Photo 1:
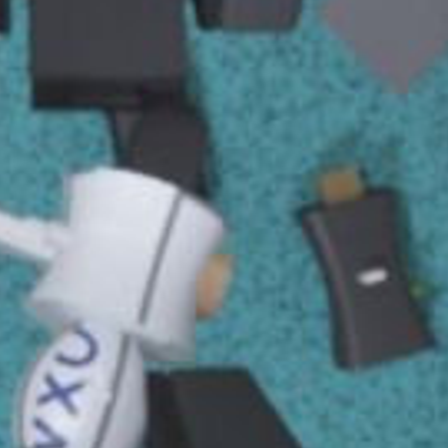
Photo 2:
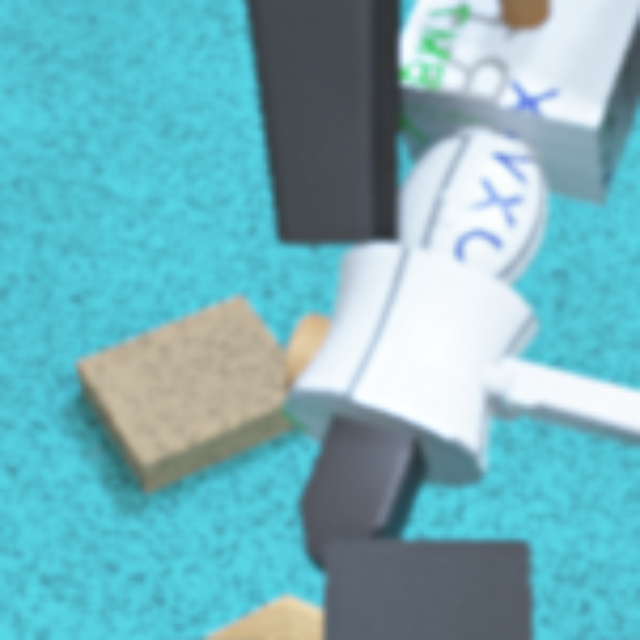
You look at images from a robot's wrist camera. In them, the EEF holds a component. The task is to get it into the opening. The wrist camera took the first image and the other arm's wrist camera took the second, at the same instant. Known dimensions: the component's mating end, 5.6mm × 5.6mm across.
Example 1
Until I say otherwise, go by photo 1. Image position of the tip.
(177, 106)

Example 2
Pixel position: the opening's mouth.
(105, 95)

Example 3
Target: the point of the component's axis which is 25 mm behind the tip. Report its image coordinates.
(83, 410)

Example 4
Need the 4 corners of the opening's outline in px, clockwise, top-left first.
(68, 86), (149, 85), (140, 104), (64, 105)

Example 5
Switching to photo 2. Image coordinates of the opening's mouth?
(428, 576)

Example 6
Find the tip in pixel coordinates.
(331, 569)

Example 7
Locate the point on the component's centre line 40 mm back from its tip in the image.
(539, 35)

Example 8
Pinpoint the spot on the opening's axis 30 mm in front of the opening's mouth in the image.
(428, 168)

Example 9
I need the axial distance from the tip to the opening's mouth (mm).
0.8 mm

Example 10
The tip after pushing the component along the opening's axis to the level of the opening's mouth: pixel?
(331, 581)

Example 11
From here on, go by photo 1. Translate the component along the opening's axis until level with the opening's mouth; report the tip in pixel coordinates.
(177, 96)

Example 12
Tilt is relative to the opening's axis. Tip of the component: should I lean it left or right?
Left.

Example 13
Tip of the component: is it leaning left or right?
Right.

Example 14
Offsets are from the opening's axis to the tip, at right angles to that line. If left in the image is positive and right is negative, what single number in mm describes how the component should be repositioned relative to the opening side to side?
+5.6 mm

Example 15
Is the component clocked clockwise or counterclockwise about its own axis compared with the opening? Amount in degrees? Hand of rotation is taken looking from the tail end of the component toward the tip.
clockwise, 7°

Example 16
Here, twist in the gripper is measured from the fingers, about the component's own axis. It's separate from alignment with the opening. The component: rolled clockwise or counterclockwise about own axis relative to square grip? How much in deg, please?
clockwise, 9°

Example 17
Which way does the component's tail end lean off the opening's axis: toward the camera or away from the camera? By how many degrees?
toward, 10°

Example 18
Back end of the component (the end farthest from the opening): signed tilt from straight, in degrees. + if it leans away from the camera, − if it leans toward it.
-10°

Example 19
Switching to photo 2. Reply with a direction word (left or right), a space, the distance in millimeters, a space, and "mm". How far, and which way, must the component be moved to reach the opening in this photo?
right 5.7 mm

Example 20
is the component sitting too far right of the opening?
no
